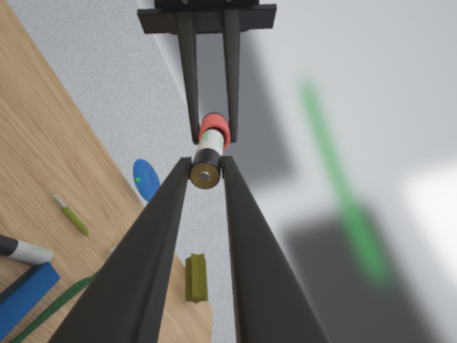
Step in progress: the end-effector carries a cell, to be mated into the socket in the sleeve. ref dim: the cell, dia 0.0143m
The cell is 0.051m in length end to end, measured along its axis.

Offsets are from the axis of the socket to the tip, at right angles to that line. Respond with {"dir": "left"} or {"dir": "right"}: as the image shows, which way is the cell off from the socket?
{"dir": "left"}
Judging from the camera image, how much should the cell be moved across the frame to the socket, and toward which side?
1.5 mm toward the right
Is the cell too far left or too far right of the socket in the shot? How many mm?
Left, 1.5 mm
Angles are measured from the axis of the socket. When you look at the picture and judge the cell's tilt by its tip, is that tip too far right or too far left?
The tip is too far right.
